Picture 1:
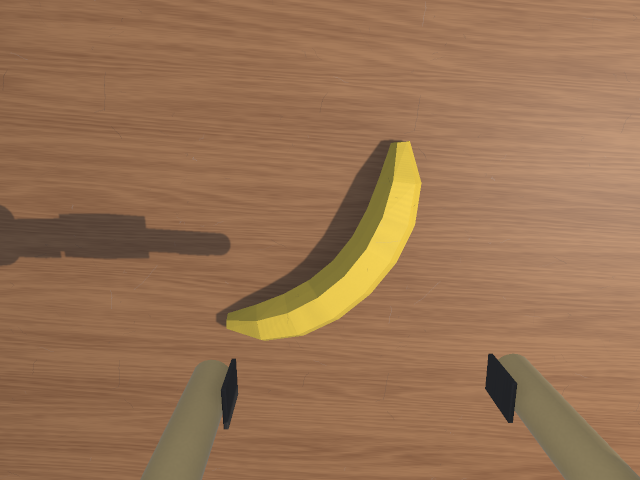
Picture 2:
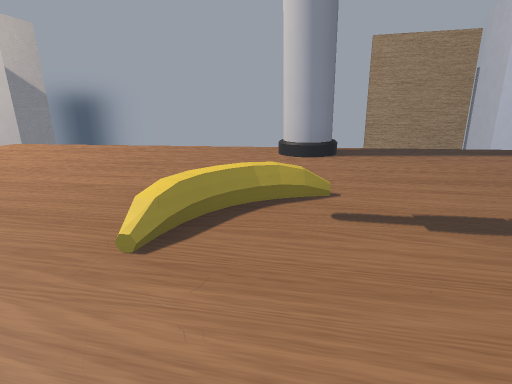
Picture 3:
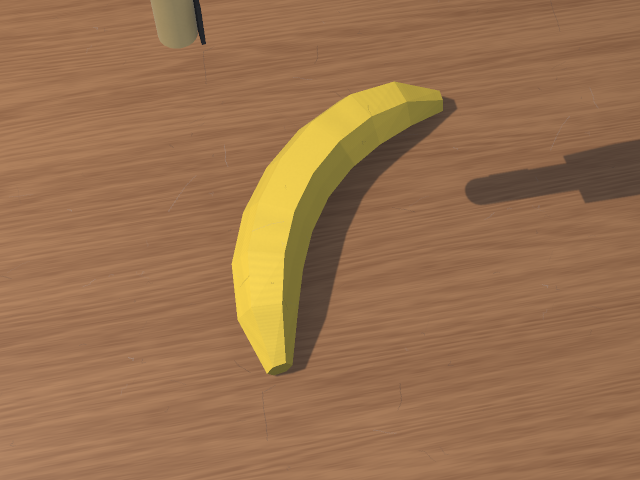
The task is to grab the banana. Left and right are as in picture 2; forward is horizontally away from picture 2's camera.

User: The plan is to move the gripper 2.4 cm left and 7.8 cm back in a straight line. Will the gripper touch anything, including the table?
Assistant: No.
